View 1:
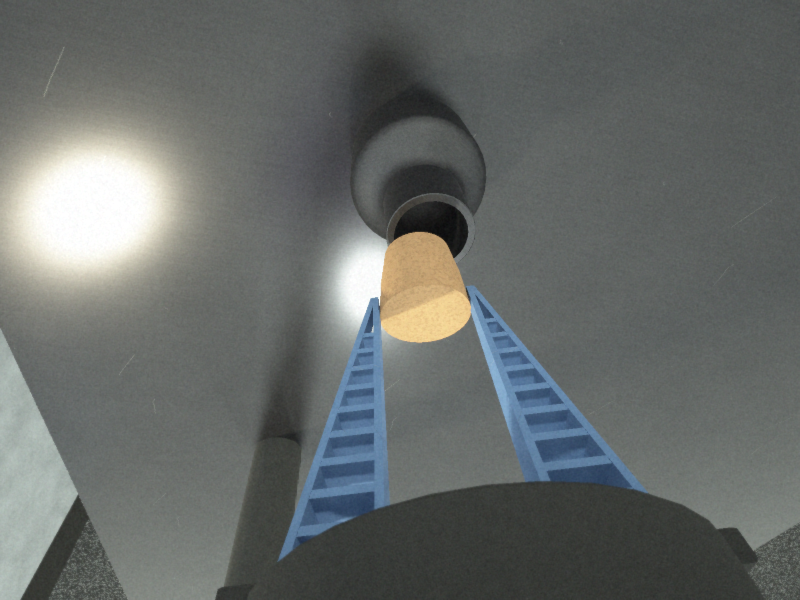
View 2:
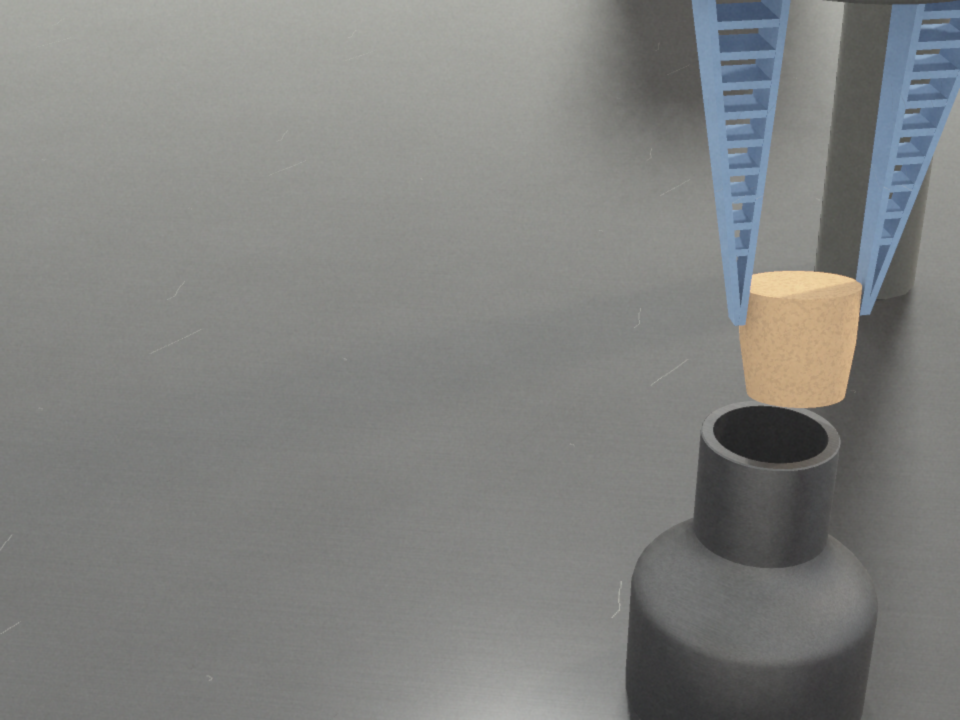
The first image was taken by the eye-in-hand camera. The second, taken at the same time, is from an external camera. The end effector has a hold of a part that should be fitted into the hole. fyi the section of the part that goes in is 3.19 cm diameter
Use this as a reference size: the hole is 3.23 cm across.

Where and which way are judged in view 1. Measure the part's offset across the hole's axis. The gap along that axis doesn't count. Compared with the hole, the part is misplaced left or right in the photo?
Left

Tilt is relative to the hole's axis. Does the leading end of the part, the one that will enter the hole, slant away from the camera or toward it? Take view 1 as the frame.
toward

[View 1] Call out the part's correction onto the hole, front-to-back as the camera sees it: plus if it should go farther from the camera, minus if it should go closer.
-2.1 mm

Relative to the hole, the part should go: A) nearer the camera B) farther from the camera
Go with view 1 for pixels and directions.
A
